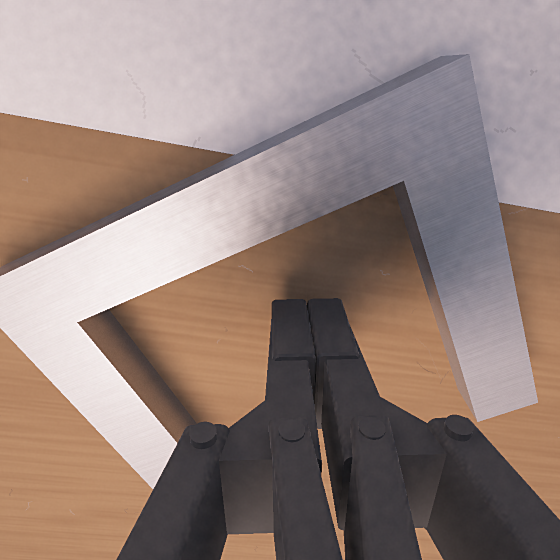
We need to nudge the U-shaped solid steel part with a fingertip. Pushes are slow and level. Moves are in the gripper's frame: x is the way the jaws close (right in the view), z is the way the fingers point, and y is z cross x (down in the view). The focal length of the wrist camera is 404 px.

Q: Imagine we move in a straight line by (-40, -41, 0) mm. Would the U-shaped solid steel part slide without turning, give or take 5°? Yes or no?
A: Yes

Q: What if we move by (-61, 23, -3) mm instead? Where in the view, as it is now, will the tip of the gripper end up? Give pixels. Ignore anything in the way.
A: (105, 406)
